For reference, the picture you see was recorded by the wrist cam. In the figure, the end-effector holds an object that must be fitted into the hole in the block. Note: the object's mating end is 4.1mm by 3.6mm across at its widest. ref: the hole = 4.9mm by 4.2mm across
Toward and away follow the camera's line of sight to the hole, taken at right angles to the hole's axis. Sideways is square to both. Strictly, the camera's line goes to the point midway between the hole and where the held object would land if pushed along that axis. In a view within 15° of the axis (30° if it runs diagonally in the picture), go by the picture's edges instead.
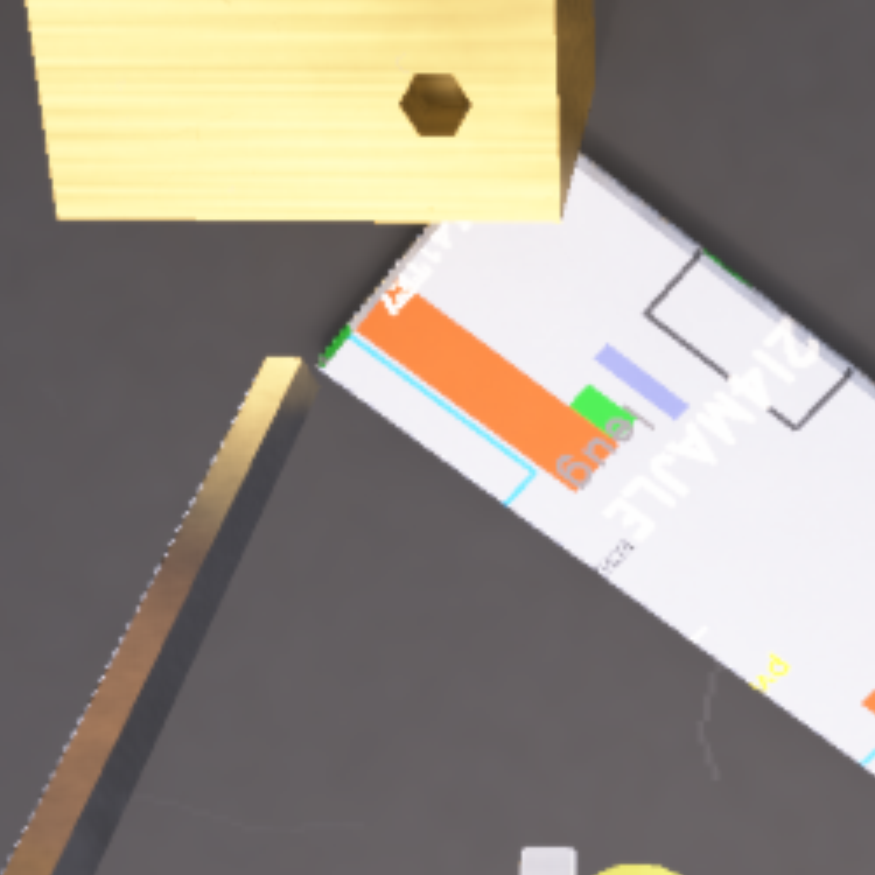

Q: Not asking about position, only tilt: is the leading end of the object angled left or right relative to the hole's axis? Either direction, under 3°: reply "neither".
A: neither
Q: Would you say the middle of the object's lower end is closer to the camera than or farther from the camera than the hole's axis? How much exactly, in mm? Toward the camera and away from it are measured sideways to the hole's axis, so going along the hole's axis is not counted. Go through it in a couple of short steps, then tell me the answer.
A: Leading end at (287, 383), hole at (435, 104)
Gap along the axis ≈ 25.9 mm
Pushed straight in, it lands at (357, 207)
Its miss has a component of 124.6 px farther from the camera
Scale that way ≈ 14.09 px/mm
Offset = 124.6 / 14.09 = 8.8 mm
Answer: 8.8 mm farther
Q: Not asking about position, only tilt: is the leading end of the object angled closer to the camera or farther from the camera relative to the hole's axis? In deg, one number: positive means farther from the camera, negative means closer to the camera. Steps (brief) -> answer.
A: If it were straight, the object would be seen about 29° from end-on
It's seen about 28° from end-on
Its rear end leans 29 - 28 = 1° closer to the camera, so its leading end points farther from the camera
Answer: 1
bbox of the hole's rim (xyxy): [400, 73, 470, 135]
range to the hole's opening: 18.3 cm
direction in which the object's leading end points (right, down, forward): [0.15, -0.56, 0.82]
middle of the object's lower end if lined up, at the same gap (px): (372, 272)
